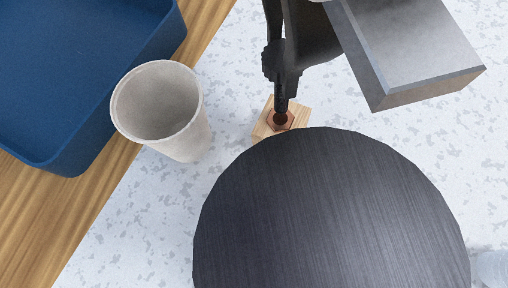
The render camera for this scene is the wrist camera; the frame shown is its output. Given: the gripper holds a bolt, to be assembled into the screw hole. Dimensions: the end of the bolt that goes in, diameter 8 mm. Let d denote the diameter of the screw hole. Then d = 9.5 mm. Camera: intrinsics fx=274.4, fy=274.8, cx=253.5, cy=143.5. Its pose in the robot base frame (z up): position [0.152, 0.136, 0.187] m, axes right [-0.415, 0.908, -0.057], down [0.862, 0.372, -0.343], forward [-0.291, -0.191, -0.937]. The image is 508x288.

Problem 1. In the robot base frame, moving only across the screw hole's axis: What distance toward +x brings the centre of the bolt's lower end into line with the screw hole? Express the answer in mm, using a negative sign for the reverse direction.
0

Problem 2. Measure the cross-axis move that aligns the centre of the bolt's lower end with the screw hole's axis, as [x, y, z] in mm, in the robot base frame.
[0.3, 0.1, 0.0]

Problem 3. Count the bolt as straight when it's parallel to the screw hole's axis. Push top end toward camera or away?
toward

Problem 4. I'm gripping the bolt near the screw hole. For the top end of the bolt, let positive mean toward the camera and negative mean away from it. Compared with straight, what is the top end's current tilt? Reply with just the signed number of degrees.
-2
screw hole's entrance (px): [280, 118]
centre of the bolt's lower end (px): [281, 108]
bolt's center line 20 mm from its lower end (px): [281, 89]
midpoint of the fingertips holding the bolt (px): [281, 74]
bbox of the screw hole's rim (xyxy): [272, 111, 287, 125]
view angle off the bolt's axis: 30°
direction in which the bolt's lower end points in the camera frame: [0.07, 0.38, 0.92]
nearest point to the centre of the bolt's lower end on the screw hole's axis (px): [280, 109]
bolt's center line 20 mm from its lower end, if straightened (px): [282, 90]
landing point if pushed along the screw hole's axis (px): [280, 117]
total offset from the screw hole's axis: 0 mm
